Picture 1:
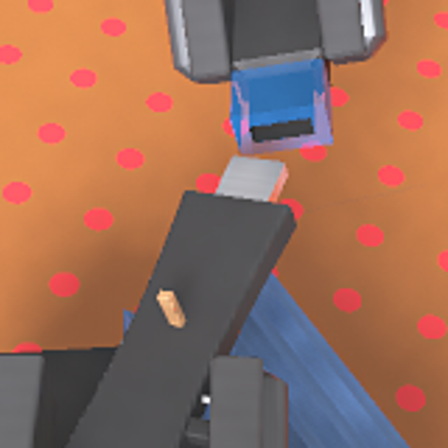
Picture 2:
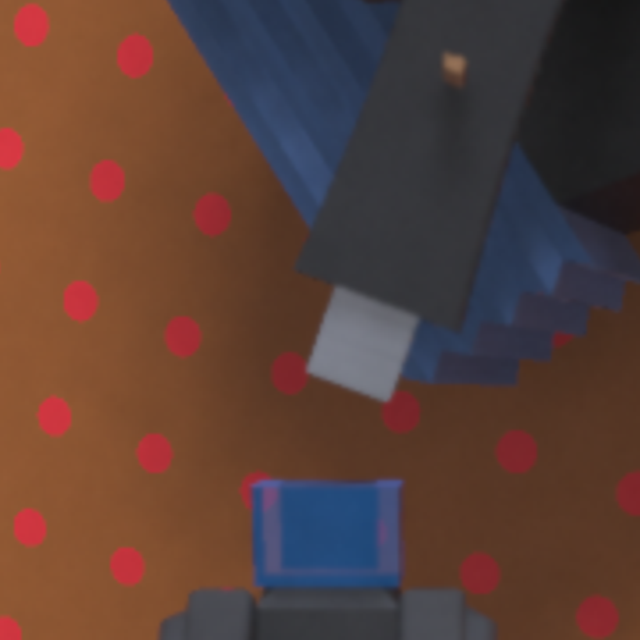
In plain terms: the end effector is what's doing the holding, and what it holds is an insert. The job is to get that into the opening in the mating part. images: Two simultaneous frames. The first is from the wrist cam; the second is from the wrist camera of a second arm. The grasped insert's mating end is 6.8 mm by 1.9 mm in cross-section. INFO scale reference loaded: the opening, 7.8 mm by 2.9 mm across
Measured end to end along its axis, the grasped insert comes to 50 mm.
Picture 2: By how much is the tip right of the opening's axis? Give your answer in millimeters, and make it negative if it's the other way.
1.7
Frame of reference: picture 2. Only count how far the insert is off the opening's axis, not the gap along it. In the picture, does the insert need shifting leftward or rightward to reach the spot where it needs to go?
It needs shifting leftward.
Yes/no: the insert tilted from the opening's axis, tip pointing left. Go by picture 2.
yes
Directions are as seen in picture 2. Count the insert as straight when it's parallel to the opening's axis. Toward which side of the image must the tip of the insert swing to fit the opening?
Right
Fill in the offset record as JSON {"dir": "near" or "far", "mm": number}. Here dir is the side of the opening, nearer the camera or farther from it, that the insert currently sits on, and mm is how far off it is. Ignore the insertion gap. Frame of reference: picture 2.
{"dir": "near", "mm": 2.9}
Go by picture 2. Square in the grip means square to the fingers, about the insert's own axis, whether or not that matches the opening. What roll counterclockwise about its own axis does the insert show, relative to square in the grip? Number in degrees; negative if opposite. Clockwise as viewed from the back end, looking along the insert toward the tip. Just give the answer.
14
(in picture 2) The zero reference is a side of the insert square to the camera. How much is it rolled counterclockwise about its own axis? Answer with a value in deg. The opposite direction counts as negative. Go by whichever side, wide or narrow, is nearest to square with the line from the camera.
-4
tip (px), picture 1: (260, 164)
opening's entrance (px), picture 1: (281, 130)
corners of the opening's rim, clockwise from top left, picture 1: (248, 126), (310, 117), (314, 134), (253, 143)
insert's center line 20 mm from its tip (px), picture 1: (198, 298)
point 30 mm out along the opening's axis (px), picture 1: (281, 328)
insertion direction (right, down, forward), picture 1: [0.00, -0.84, 0.54]
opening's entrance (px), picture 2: (329, 483)
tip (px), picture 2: (348, 387)
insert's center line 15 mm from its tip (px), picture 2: (413, 202)
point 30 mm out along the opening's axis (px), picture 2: (321, 97)
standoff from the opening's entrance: 7.8 mm
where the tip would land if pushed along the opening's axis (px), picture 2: (350, 486)
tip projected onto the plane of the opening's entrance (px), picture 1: (261, 116)
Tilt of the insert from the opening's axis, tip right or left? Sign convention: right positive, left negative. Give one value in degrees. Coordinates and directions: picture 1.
20
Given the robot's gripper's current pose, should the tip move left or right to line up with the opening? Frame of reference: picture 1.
right
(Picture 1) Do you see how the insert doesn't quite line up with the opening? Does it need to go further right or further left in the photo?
It needs to go further right.
